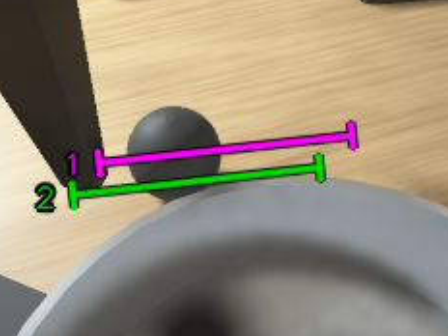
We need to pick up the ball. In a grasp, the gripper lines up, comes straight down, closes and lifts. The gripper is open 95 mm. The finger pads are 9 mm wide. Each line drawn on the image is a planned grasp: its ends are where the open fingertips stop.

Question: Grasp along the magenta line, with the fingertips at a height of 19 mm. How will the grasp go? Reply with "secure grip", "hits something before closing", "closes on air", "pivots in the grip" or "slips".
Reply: secure grip
